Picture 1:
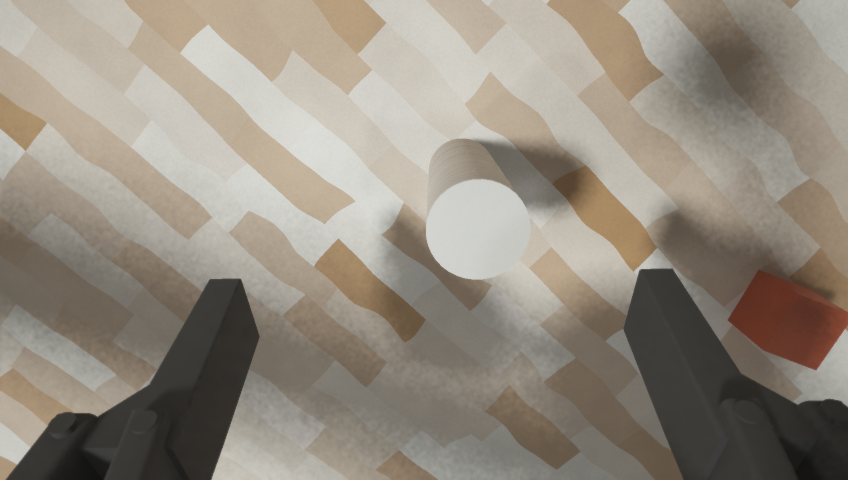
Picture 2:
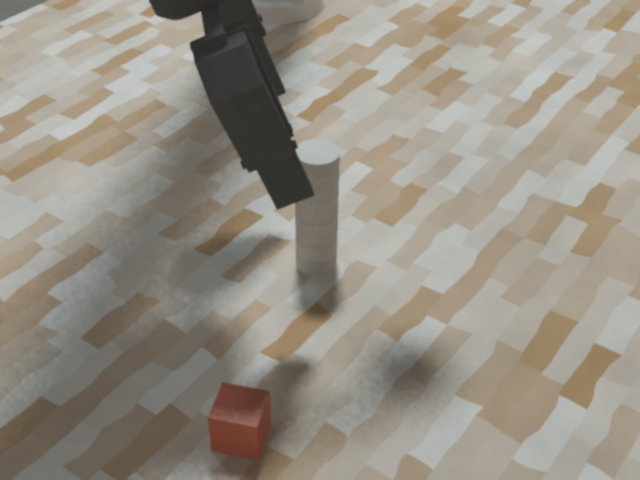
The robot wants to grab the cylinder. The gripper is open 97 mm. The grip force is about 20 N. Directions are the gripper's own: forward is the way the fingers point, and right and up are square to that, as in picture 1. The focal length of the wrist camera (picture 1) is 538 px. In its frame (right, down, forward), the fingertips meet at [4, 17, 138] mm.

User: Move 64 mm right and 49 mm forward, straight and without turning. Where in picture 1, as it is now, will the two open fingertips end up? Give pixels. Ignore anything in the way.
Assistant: [483, 199] and [784, 191]

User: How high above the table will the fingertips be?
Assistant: 37 mm

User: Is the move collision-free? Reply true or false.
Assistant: false
